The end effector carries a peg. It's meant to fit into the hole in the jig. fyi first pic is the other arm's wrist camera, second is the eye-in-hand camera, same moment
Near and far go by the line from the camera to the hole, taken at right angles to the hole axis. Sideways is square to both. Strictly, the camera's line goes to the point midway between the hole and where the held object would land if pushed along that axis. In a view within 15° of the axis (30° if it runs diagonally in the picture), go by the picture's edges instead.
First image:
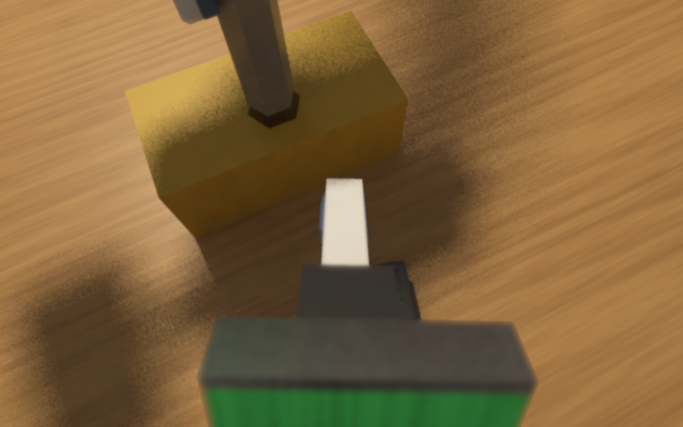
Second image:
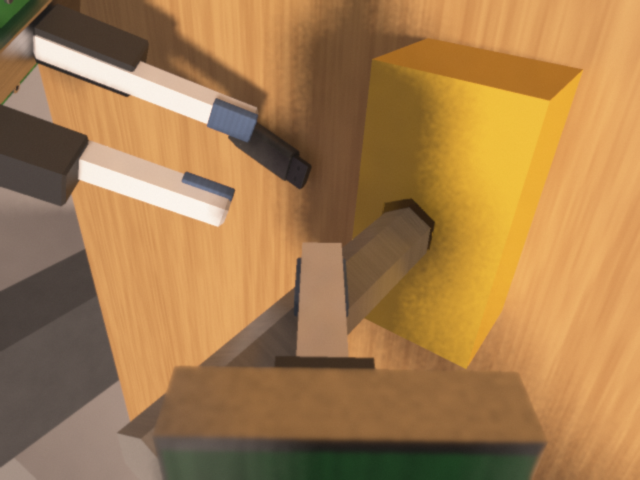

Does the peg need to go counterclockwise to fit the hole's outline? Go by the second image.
No
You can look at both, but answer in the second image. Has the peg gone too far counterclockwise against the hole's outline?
Yes
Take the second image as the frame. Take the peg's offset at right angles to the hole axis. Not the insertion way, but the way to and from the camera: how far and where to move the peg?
0.8 mm farther from the camera
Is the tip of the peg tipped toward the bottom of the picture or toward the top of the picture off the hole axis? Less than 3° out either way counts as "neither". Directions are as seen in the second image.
neither
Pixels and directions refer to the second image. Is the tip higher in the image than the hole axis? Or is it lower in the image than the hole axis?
lower
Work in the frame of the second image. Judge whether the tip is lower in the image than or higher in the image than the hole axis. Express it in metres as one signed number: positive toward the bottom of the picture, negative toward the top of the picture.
+0.0013
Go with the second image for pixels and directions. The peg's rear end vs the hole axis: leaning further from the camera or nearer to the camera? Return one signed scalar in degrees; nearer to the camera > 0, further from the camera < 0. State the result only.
0
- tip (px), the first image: (271, 96)
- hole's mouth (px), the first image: (274, 104)
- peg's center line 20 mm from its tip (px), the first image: (261, 58)
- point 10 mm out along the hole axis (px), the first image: (269, 88)
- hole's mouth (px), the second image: (406, 226)
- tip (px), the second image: (405, 232)
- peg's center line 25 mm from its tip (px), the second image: (367, 267)
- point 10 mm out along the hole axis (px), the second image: (392, 239)
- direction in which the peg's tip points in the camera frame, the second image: [0.57, -0.43, 0.70]
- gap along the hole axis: 0.0036 m
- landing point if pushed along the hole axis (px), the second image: (410, 228)
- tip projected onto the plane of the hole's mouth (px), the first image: (272, 101)
